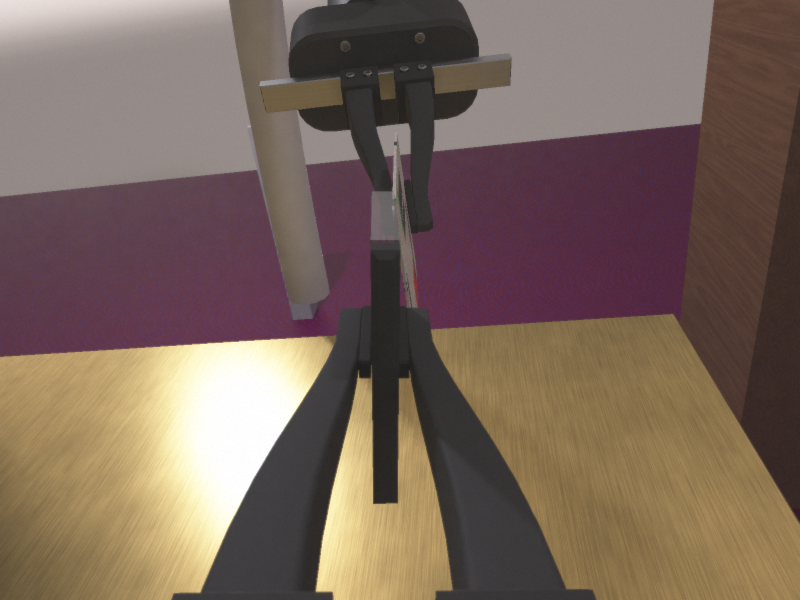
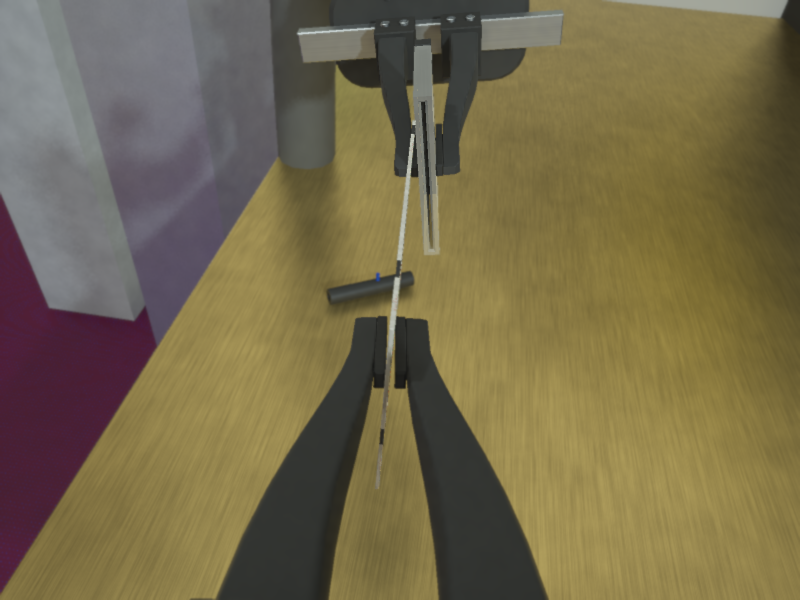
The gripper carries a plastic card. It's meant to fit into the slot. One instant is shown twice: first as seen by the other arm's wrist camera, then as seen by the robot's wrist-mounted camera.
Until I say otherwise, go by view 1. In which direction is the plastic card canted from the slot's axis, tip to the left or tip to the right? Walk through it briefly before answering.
Tip at (408, 305)
50 mm back along its center line: (406, 236)
If it were straight, that would be at (401, 243)
The difference has a component of 5.6 px to the right
At about 2.95 px/mm, that's 5.6 / 2.95 = 1.9 mm
Its rear end leans asin(1.9 / 50) = 2° that way, so its tip points to the left
Answer: left
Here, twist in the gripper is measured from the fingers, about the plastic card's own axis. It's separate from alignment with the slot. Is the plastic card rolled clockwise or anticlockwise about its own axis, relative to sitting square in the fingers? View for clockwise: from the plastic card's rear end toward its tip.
clockwise
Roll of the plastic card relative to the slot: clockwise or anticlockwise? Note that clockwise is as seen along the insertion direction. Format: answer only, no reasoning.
clockwise
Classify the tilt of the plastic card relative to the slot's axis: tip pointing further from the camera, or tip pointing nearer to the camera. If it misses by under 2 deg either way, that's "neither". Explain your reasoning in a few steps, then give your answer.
Tip at (408, 305)
50 mm back along its center line: (406, 236)
If it were straight, that would be at (401, 243)
The difference has a component of 7.1 px nearer to the camera
At about 2.8 px/mm, that's 7.1 / 2.8 = 2.5 mm
Its rear end leans asin(2.5 / 50) = 3° that way, so its tip points further from the camera
Answer: further
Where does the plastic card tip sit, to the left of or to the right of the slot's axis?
right
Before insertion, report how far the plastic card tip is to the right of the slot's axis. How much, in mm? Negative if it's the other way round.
6.6
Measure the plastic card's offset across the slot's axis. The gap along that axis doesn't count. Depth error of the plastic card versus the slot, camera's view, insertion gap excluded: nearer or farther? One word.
farther
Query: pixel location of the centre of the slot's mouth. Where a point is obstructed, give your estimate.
(383, 303)
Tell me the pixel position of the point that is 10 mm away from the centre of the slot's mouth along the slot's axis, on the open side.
(382, 287)
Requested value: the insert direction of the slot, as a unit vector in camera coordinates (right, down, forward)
[0.03, 0.42, -0.91]
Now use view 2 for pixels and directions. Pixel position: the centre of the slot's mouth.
(427, 183)
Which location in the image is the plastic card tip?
(406, 200)
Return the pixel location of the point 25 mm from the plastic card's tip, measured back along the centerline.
(401, 248)
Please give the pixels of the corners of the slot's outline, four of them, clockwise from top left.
(421, 106), (425, 106), (433, 247), (429, 248)
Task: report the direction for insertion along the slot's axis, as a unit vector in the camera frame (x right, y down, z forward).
[0.03, -0.70, 0.71]
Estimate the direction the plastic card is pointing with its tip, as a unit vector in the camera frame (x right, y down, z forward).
[0.07, -0.66, 0.74]
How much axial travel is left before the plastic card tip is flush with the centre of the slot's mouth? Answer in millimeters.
4.4 mm
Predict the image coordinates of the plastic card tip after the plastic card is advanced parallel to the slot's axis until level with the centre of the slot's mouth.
(406, 192)
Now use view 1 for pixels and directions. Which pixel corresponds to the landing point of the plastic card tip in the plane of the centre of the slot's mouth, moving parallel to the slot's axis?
(409, 312)
